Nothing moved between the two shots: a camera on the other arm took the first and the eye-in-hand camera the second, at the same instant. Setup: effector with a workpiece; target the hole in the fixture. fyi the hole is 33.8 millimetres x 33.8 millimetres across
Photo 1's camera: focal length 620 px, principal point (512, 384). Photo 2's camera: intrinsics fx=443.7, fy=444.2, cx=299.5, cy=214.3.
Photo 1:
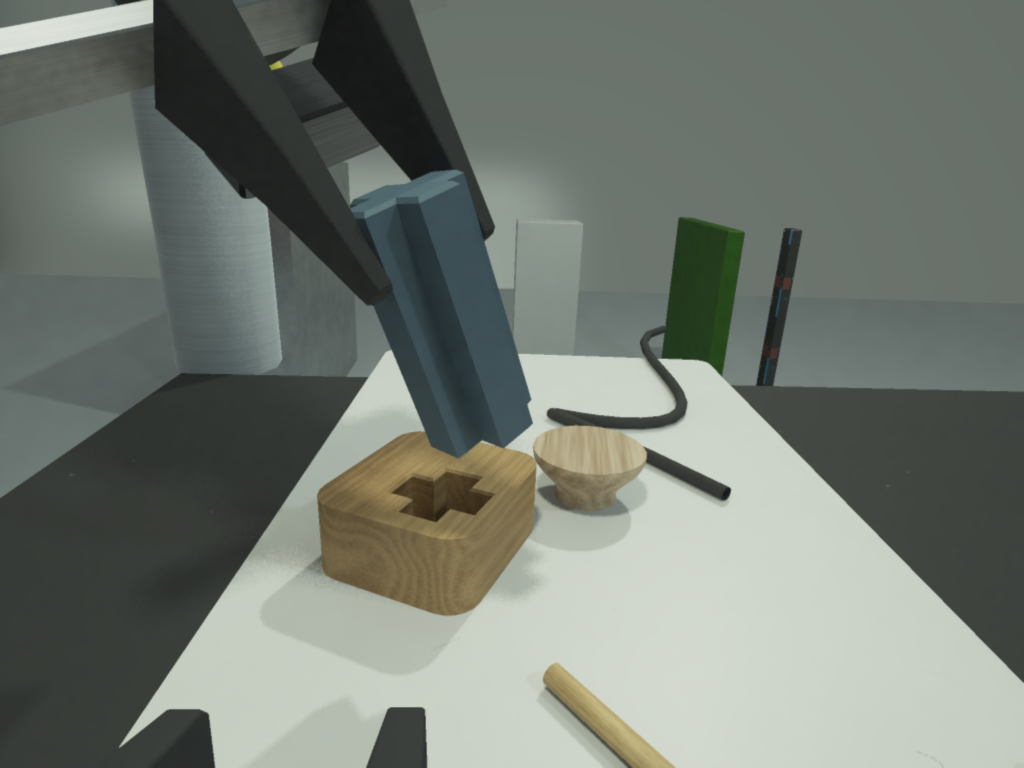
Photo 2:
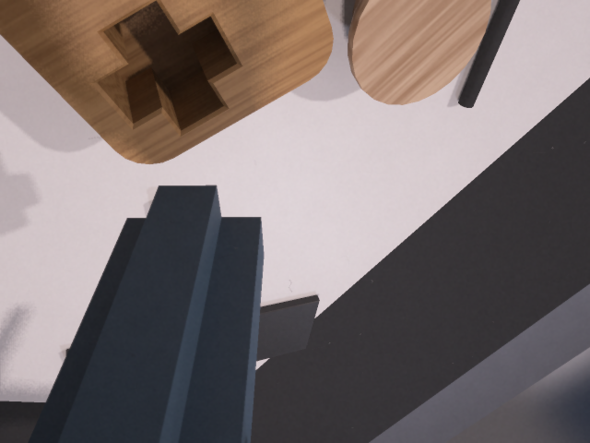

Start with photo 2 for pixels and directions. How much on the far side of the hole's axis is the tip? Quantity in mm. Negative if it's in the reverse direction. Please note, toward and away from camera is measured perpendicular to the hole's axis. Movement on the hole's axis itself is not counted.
24.9

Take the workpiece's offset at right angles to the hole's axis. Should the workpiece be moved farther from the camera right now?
No

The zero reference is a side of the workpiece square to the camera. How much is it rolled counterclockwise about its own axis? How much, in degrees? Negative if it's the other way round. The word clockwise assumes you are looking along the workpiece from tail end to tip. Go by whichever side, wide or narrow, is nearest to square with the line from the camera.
18

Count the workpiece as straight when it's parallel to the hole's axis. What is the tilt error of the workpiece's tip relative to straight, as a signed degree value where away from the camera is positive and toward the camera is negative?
+6°

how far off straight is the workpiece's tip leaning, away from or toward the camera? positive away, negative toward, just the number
+6°

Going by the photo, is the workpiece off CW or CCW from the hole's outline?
It's off 23° CW.

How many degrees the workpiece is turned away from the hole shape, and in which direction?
23° clockwise
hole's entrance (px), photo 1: (441, 492)
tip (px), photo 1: (483, 426)
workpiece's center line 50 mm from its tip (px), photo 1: (431, 278)
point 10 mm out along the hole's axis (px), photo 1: (441, 467)
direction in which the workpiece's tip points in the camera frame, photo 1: [0.26, 0.84, 0.48]
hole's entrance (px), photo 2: (170, 74)
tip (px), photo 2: (199, 234)
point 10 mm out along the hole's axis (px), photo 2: (176, 92)
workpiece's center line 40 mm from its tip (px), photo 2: (163, 382)
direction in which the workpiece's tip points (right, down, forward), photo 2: [-0.01, -0.65, 0.76]
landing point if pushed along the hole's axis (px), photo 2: (176, 152)
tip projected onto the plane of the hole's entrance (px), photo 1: (481, 524)

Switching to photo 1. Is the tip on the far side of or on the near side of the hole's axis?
near side
